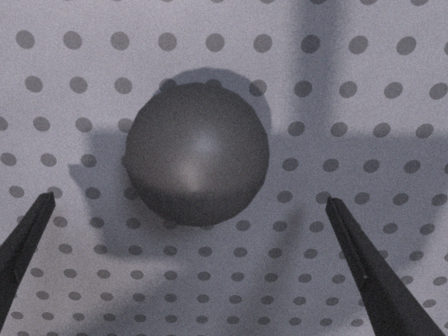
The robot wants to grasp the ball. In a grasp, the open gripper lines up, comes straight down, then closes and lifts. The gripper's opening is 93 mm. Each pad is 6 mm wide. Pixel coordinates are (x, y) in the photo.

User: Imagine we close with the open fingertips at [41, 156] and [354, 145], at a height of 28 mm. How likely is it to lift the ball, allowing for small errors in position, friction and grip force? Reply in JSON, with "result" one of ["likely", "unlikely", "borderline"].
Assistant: {"result": "borderline"}
